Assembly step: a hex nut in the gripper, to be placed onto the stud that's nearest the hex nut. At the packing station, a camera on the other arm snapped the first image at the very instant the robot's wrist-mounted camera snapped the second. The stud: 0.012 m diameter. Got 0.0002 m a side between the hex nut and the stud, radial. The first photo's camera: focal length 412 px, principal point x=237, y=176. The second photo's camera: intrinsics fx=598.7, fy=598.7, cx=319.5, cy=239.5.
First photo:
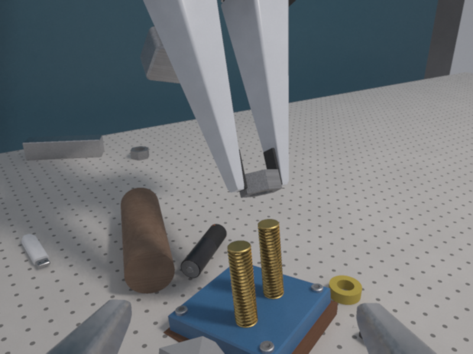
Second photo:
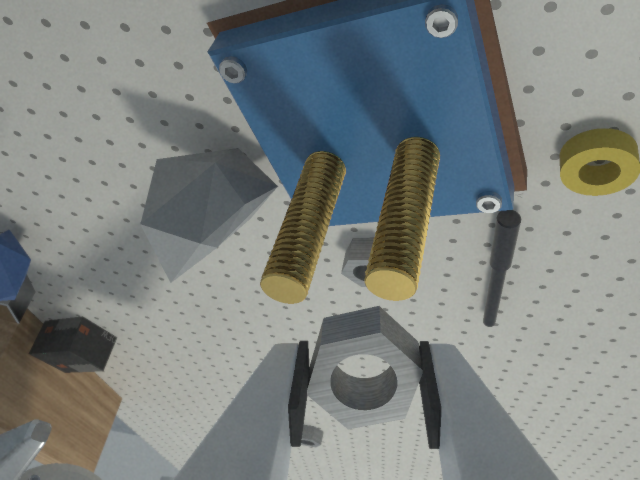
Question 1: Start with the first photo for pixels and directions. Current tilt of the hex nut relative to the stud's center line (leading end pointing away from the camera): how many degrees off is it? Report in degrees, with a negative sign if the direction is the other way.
-29
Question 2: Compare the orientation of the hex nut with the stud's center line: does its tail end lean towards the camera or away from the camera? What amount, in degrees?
away, 29°
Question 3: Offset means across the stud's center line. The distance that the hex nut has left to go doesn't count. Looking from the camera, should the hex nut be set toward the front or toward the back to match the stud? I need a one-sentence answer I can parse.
It should be set toward the back.
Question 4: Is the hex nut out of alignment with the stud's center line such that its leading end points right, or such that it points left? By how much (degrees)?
right, 8°
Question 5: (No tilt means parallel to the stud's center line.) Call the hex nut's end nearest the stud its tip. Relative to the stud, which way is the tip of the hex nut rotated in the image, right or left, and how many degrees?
Right, 8 degrees
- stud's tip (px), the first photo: x=268, y=223
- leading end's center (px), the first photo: x=261, y=193
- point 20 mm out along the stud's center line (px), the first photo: x=265, y=188
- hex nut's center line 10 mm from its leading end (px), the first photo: x=257, y=174
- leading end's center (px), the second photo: x=363, y=352
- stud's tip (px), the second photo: x=390, y=286
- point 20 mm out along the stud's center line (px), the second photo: x=373, y=366
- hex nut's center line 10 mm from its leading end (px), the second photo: x=363, y=382
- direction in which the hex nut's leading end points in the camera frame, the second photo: [0.06, -0.38, 0.92]
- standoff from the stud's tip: 17.7 mm
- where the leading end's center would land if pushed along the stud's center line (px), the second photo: x=379, y=281
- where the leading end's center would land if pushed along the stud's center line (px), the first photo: x=263, y=224
